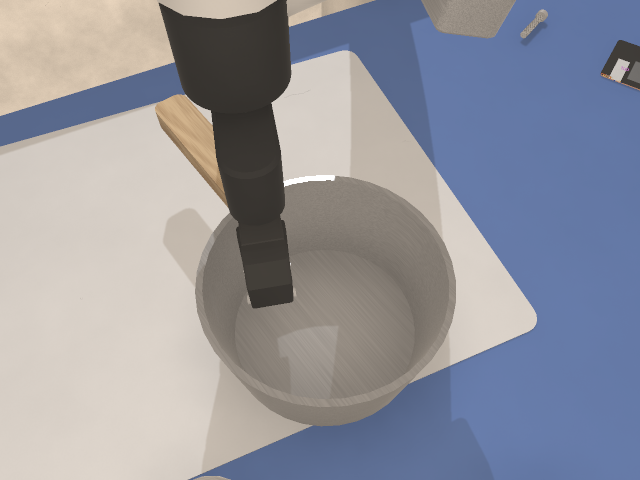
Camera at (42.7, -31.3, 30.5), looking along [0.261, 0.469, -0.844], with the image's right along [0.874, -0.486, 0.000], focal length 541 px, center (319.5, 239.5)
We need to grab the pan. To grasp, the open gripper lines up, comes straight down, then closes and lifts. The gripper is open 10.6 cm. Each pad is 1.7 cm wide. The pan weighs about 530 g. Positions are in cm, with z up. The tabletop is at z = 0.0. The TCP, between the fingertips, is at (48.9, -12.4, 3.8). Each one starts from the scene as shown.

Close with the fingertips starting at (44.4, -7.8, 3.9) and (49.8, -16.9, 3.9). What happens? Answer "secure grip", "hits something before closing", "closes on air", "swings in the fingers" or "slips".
swings in the fingers

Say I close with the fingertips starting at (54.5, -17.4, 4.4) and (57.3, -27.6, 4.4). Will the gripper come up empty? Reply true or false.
true

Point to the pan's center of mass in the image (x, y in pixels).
(318, 303)
